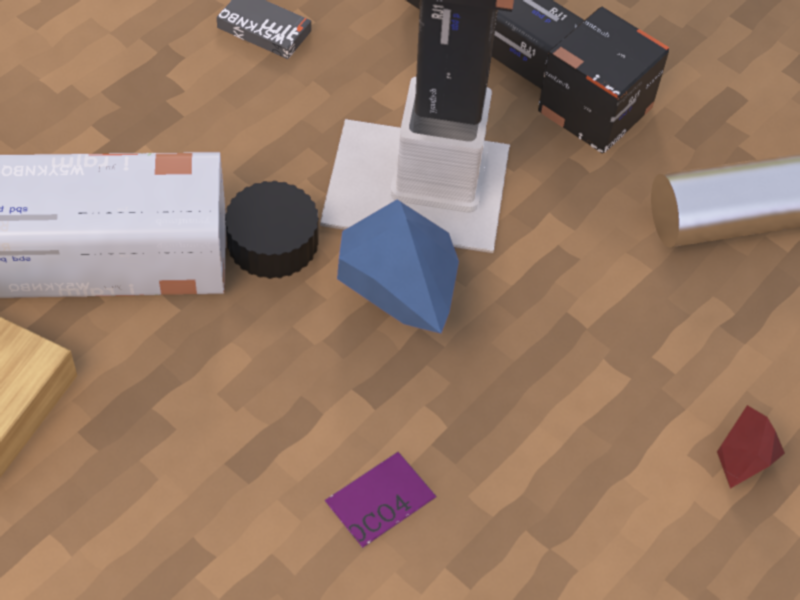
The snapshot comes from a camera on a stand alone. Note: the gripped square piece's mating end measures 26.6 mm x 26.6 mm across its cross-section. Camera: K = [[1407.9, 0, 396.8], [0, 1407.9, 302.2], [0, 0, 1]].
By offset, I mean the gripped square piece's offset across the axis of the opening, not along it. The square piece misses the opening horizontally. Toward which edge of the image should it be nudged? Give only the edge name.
left
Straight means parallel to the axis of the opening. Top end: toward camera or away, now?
toward
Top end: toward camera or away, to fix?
away
